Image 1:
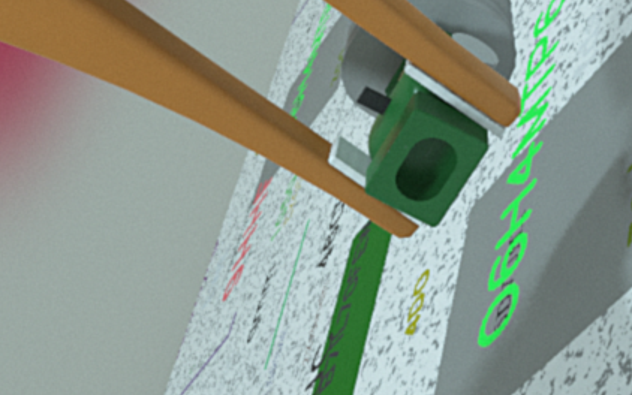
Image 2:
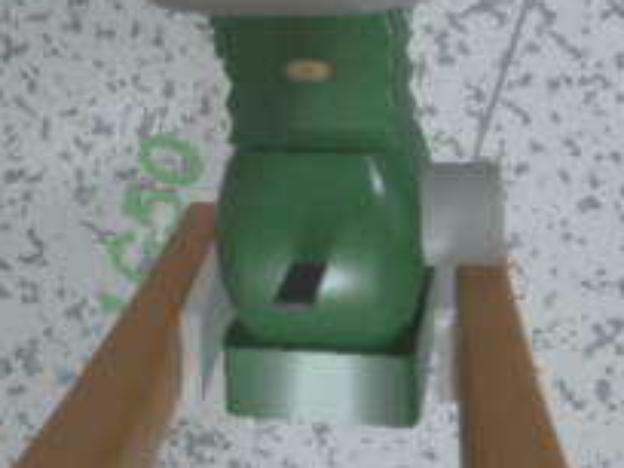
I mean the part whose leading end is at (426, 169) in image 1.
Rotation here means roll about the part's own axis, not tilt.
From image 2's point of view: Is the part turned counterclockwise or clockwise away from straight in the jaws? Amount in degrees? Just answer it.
clockwise, 7.5°

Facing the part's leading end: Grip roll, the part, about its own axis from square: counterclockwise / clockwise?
counterclockwise

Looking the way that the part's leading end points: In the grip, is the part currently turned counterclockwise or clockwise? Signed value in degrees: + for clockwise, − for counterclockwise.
7.5

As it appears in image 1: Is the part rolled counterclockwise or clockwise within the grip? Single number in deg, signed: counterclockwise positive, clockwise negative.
7.5
